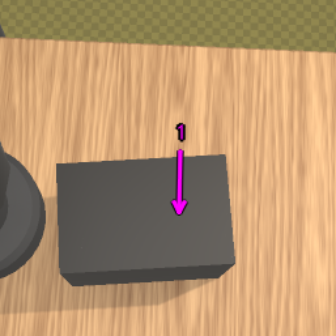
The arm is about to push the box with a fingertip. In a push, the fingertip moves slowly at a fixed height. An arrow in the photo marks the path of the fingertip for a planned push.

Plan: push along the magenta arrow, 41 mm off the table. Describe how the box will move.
It slides, and turns clockwise by about 20° (seen from above).
